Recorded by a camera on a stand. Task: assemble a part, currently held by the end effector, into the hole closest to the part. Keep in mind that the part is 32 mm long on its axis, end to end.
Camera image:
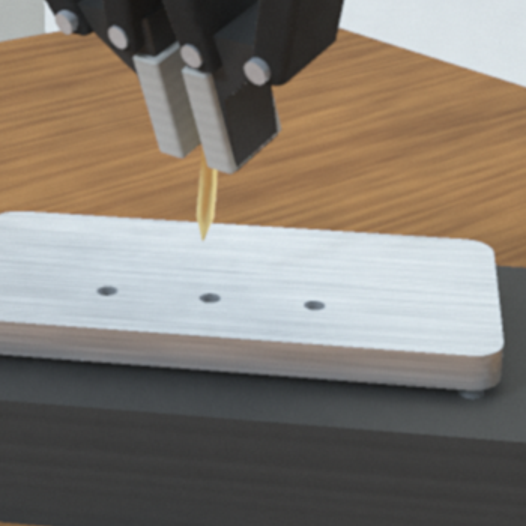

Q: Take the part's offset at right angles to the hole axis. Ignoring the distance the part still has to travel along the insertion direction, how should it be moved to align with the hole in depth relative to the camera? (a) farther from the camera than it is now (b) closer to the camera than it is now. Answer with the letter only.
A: b
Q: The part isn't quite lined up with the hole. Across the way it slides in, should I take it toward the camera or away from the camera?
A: toward
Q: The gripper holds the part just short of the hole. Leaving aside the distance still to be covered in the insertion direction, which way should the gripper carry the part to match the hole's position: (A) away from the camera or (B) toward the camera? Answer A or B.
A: B
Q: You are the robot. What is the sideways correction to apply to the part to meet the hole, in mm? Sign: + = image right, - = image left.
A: +1.5 mm
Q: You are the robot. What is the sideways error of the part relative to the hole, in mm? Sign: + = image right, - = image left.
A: -1.5 mm
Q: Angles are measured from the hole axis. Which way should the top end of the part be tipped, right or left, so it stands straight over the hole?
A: It should be tipped left.
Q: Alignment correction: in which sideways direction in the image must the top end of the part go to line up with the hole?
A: Left
